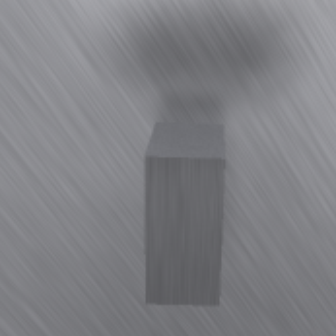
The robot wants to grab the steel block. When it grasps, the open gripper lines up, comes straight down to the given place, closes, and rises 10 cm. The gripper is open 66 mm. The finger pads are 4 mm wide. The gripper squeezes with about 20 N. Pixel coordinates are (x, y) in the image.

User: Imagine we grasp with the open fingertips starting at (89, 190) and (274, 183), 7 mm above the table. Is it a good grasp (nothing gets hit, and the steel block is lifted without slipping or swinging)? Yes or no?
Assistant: Yes
